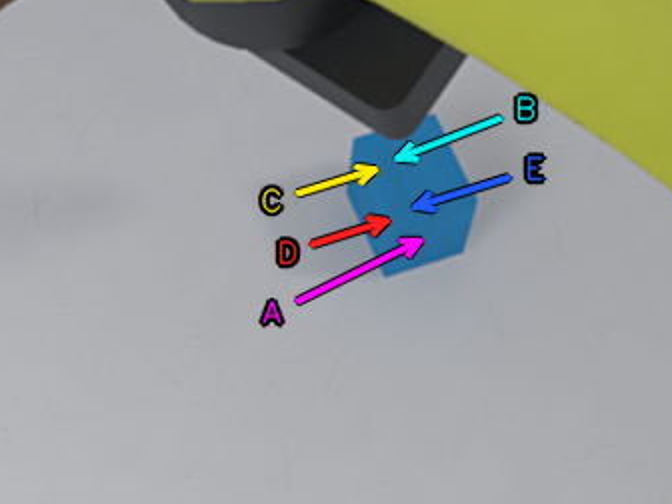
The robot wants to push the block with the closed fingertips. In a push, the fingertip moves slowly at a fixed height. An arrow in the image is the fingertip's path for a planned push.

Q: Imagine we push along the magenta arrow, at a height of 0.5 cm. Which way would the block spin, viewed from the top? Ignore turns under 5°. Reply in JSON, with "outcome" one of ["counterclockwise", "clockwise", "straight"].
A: {"outcome": "counterclockwise"}
